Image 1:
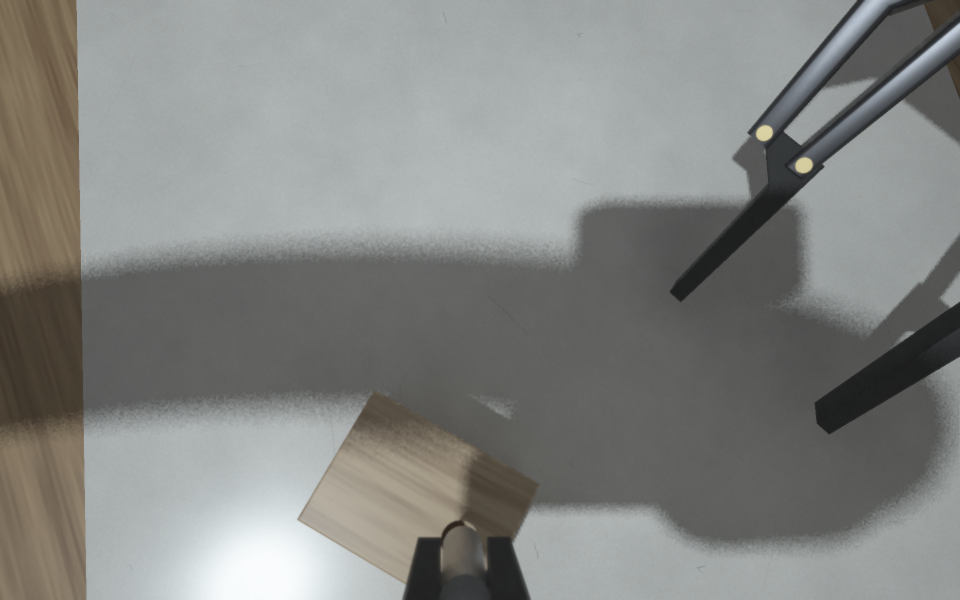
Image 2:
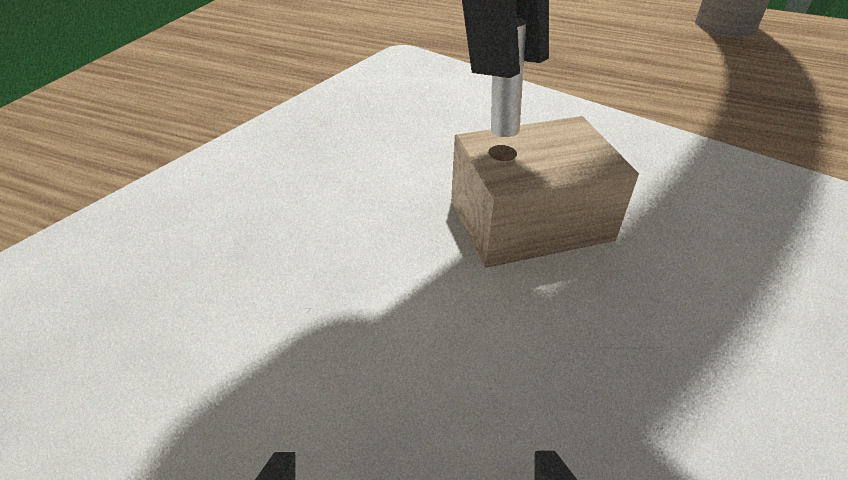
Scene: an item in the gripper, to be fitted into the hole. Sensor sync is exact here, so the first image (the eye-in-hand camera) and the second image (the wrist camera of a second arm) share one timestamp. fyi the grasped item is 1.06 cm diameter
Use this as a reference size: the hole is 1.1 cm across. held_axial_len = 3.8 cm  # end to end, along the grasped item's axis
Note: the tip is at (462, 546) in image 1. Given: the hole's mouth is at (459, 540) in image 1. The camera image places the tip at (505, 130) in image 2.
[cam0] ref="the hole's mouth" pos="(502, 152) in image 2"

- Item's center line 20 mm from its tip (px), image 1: (463, 570)
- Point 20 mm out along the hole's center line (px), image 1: (460, 554)
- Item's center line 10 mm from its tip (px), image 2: (506, 104)
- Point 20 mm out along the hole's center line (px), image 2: (508, 105)
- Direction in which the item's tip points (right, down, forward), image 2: [0.05, 0.78, 0.63]
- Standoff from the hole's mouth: 10.4 mm
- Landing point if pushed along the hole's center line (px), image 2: (502, 153)
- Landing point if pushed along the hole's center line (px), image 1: (462, 539)
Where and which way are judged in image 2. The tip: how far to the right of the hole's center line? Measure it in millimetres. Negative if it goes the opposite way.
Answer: -0.1
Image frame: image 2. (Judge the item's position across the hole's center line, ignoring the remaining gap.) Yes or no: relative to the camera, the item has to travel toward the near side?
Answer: No
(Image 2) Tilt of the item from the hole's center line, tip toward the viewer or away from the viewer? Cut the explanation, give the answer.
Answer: Toward
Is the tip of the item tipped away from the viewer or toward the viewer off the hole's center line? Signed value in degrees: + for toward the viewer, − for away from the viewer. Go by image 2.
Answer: 3
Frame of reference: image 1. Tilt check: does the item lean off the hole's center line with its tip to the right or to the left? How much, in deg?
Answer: 0 deg
